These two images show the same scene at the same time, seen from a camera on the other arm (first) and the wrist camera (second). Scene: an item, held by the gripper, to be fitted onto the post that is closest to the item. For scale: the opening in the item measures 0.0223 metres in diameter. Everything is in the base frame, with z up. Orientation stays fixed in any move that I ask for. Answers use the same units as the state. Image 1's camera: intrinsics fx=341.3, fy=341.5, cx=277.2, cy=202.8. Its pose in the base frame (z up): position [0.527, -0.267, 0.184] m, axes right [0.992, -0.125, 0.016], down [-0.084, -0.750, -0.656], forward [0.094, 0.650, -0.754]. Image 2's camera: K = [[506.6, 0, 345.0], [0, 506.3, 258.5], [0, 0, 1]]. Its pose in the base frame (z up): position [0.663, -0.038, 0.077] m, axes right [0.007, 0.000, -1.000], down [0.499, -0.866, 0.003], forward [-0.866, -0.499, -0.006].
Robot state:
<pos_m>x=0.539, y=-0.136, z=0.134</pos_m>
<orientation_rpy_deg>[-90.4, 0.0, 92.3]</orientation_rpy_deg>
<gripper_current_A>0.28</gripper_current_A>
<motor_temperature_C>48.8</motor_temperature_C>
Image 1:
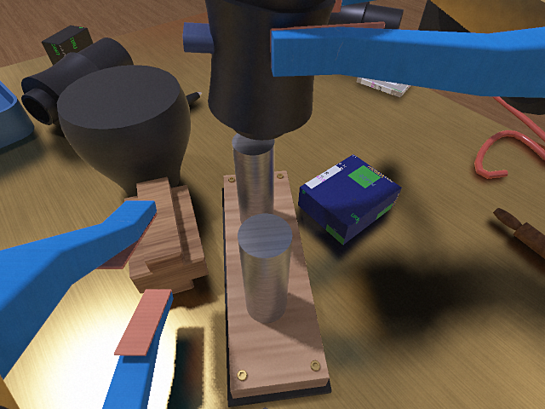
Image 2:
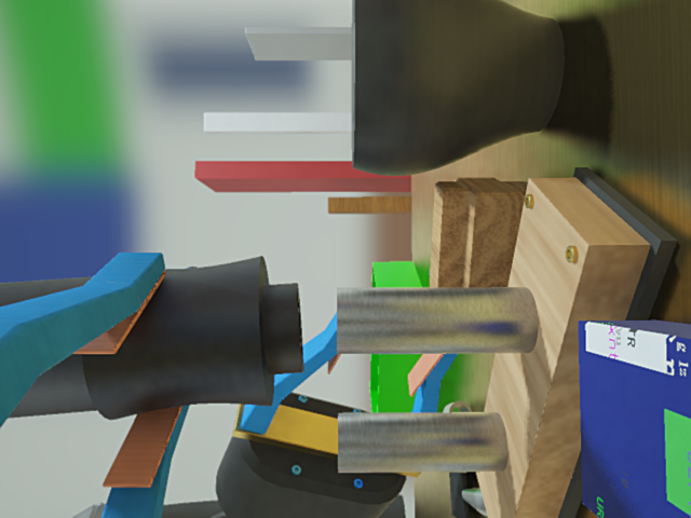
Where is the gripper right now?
x=0.539, y=-0.136, z=0.134
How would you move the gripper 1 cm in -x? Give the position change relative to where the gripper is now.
x=-0.010, y=0.000, z=0.000
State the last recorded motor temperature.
48.8 C
